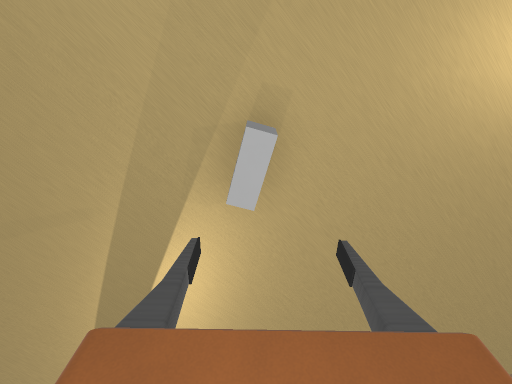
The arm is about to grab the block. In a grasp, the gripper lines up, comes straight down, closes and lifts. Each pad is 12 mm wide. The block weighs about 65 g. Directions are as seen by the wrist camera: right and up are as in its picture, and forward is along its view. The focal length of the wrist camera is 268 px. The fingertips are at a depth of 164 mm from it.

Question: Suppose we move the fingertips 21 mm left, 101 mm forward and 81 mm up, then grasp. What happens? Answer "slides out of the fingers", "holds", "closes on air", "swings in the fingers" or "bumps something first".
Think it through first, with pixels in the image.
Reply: Open fingertips: (200, 143) and (285, 144)
Their height above the table: 6 mm
Way in: clear.
The fingers overlap it by 26 mm from their tips.
Width at the pads: 29 mm
Once gripped, the pads press on it head-on.
Weight: about 65 g
Center of mass: (250, 166), 20 mm horizontally from the middle of where it's gripped
The pads can hold that.
Answer: holds

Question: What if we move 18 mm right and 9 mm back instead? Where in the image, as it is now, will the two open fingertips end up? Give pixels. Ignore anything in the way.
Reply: (227, 248) and (371, 250)

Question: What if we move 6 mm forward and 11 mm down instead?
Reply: (202, 259) and (334, 262)
